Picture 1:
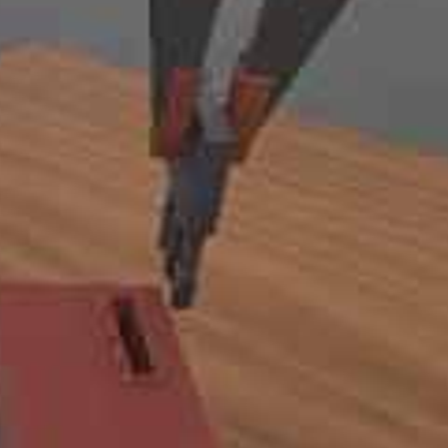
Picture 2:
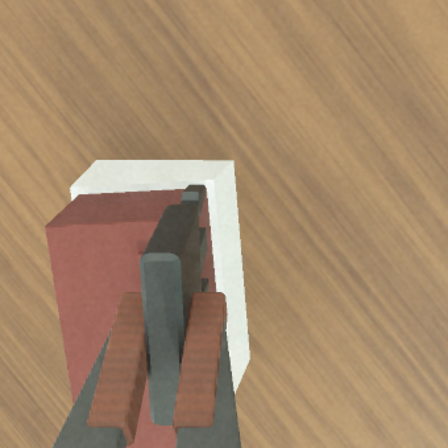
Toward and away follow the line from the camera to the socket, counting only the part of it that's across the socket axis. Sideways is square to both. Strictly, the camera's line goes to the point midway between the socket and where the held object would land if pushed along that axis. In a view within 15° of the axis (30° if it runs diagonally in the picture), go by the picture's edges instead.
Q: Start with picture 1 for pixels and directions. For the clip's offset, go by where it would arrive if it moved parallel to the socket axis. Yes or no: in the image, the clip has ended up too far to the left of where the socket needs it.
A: No
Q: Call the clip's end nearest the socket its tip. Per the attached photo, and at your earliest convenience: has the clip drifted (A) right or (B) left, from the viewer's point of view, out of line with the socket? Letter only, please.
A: A
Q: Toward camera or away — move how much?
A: 25.8 mm toward the camera.
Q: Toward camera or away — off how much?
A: 25.8 mm away from the camera.
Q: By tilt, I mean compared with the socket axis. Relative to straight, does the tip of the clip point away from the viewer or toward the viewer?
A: away
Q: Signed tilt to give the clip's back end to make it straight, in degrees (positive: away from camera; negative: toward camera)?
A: +2°
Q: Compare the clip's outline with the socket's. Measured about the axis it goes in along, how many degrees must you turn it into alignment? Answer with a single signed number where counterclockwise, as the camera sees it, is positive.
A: +4 degrees
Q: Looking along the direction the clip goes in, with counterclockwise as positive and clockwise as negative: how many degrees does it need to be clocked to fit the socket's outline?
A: 4°
